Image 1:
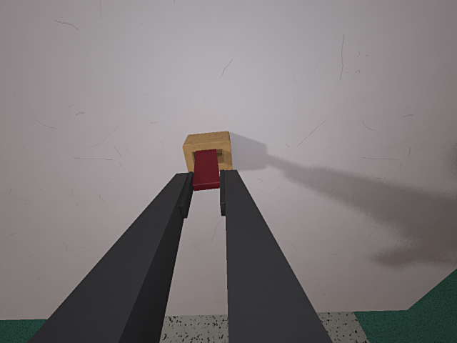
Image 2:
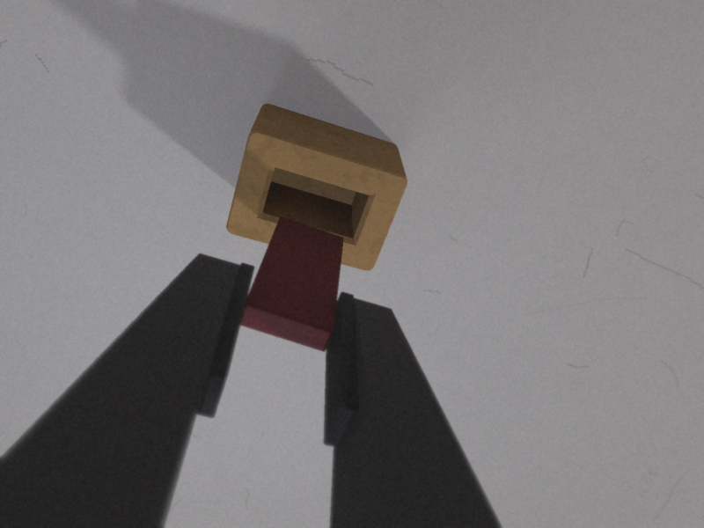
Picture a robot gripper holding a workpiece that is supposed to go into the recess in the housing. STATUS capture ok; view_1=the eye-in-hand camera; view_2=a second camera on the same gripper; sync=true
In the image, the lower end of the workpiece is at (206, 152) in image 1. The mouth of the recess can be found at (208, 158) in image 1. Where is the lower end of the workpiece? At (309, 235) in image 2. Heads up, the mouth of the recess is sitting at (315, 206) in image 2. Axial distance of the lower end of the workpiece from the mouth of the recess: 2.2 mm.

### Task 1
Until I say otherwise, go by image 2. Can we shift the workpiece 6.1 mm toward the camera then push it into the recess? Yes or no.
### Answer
No. Swing the workpiece's tail end 3° right and 4° away from the camera, pivoting on its leading end. Then make that move, and push it straight in.
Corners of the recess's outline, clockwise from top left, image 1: (192, 152), (221, 150), (223, 163), (195, 166)
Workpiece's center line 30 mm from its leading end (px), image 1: (206, 177)
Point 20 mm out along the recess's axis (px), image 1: (206, 172)
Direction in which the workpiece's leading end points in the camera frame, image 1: [-0.10, -0.54, 0.84]
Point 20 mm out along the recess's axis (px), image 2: (311, 250)
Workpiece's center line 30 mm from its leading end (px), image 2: (292, 302)
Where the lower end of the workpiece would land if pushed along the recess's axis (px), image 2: (309, 230)
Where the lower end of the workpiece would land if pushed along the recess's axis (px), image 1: (206, 151)
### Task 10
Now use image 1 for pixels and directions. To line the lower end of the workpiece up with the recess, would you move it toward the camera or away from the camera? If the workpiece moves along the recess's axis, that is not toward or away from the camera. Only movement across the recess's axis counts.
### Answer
Away
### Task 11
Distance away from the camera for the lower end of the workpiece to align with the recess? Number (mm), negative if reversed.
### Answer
+5.7
